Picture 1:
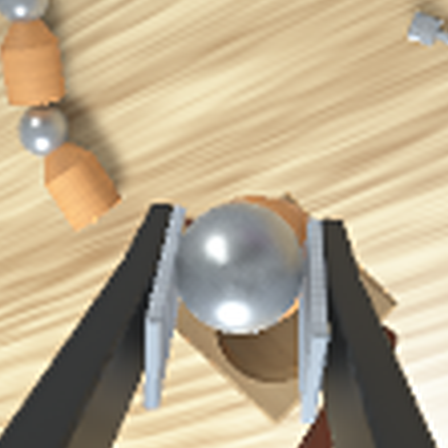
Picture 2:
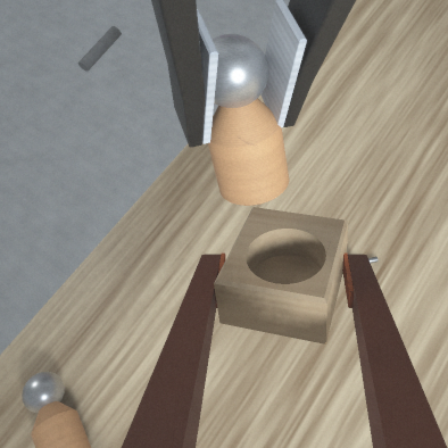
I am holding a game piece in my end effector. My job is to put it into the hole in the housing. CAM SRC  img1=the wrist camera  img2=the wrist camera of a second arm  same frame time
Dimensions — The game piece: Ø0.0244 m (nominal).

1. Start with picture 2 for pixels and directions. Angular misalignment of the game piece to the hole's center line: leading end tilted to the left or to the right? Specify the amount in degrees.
6° right
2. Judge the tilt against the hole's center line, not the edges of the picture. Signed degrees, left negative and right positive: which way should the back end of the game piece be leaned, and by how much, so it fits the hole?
+6°
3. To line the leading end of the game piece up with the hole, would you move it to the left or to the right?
Right
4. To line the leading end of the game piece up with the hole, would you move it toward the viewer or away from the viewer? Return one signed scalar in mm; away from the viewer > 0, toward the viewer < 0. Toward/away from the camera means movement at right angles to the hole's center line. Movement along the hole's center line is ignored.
-16.1
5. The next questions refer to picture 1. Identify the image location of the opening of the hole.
[273, 326]
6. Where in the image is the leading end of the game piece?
[266, 254]
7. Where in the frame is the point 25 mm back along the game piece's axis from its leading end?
[251, 261]
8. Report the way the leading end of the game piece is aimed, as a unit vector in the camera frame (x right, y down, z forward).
[0.14, 0.06, 0.99]
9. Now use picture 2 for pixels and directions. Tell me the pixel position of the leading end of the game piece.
[254, 184]
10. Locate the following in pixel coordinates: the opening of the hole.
[285, 254]
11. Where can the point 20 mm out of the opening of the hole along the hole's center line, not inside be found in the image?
[284, 208]
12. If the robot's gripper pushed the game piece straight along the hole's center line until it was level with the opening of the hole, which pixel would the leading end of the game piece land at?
[257, 225]
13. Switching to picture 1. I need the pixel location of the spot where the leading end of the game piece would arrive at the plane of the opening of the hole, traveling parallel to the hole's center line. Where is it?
[268, 246]
